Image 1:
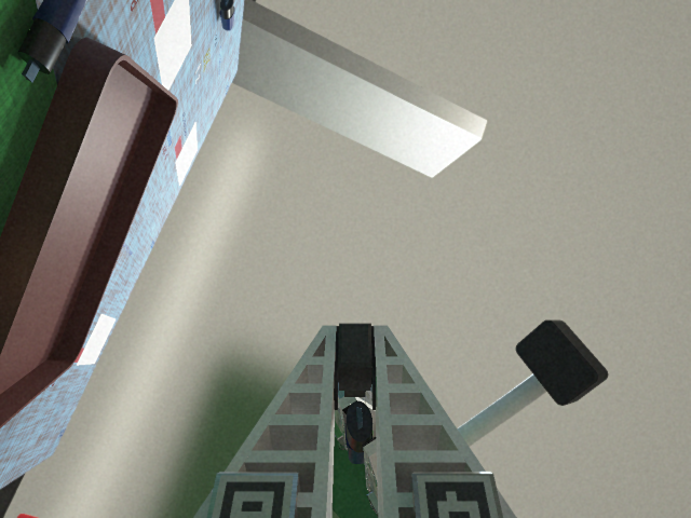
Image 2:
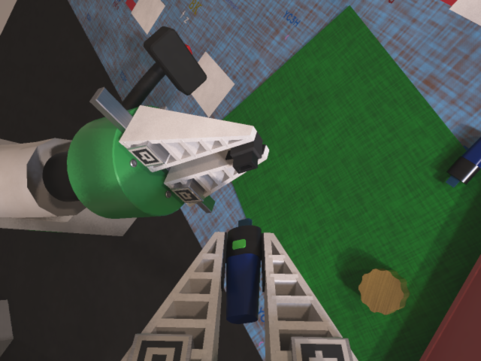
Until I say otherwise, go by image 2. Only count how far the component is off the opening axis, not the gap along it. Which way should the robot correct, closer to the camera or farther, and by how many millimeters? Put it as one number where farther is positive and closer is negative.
+3.2 mm
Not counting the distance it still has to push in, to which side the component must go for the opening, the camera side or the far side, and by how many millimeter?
To the far side, 3.2 mm.
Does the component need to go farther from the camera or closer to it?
Farther from the camera, by 3.2 mm.
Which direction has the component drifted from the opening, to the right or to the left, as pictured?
It has drifted to the right.
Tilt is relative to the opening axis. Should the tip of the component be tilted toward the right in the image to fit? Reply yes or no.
yes
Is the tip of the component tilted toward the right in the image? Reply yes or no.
no
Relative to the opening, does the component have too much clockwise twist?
Yes.
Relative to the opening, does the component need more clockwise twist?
No.
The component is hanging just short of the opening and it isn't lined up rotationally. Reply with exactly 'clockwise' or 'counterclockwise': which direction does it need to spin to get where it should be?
counterclockwise
